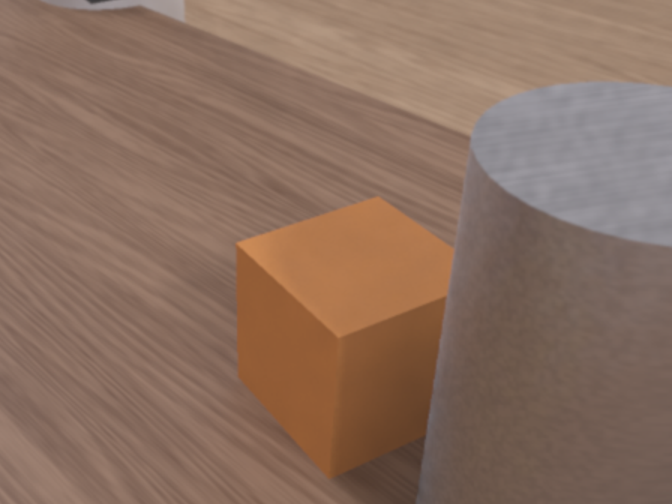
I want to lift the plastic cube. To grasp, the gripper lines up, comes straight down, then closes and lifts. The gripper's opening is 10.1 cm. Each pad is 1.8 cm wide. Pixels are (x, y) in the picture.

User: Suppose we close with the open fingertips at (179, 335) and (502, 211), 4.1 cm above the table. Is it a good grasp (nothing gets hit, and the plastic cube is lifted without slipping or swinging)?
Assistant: Yes.
